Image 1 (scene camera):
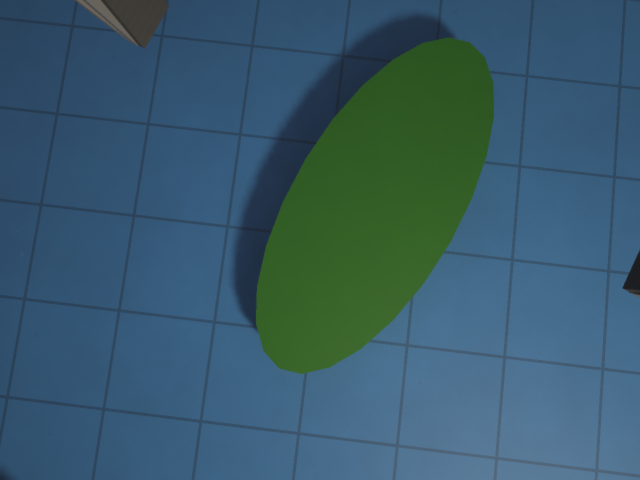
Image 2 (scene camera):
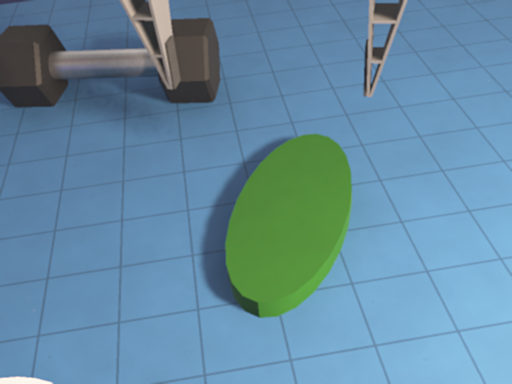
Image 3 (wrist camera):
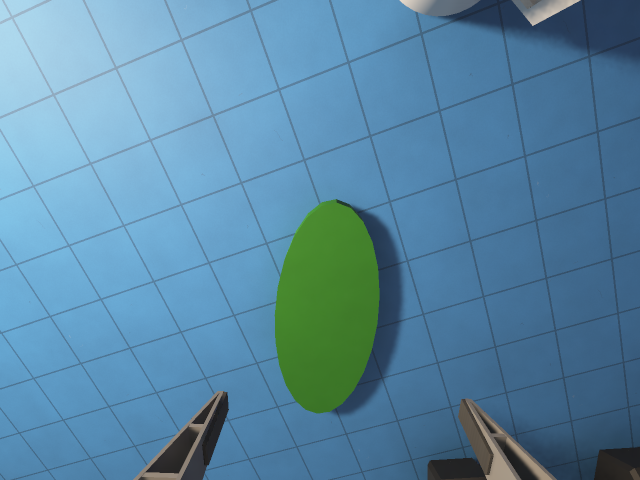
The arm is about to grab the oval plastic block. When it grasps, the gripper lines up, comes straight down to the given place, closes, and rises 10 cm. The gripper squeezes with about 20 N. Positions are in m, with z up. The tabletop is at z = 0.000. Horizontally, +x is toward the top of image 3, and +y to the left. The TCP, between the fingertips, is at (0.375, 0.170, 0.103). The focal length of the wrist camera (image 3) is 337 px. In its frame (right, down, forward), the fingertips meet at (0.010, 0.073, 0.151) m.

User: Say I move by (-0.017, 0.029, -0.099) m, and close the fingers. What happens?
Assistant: A finger hits the oval plastic block on the way in.

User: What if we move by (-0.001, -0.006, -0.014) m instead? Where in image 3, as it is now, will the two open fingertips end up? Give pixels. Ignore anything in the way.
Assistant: (248, 381) and (460, 387)

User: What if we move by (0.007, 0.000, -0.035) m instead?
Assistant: (245, 341) and (436, 346)

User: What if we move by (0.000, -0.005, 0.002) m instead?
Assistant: (238, 404) and (472, 411)

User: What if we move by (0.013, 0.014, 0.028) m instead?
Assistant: (164, 428) and (454, 438)

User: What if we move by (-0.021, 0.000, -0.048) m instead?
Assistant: (253, 369) and (424, 374)

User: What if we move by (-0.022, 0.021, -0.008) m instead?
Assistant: (193, 422) and (403, 429)

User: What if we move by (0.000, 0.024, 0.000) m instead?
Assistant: (176, 399) and (405, 406)

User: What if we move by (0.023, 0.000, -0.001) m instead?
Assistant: (224, 356) and (464, 363)
